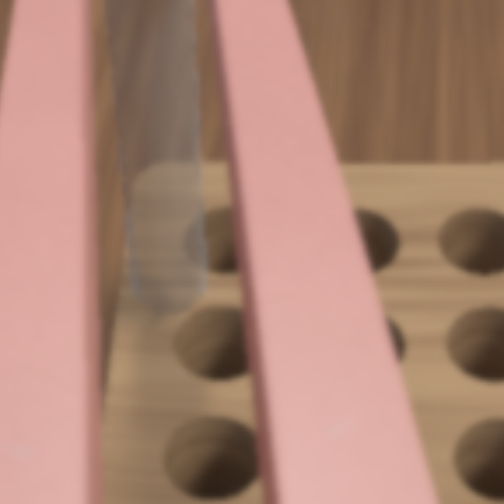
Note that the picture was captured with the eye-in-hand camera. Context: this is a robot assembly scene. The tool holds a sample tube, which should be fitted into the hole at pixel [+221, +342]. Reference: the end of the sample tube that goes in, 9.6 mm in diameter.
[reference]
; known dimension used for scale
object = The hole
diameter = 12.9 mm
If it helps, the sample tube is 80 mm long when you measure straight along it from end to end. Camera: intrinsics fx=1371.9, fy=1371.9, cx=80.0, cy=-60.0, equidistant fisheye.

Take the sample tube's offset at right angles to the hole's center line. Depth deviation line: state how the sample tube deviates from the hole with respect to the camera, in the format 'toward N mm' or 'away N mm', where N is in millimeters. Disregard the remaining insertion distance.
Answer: away 4.5 mm
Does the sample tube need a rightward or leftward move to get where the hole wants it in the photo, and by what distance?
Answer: Rightward, 6.6 mm
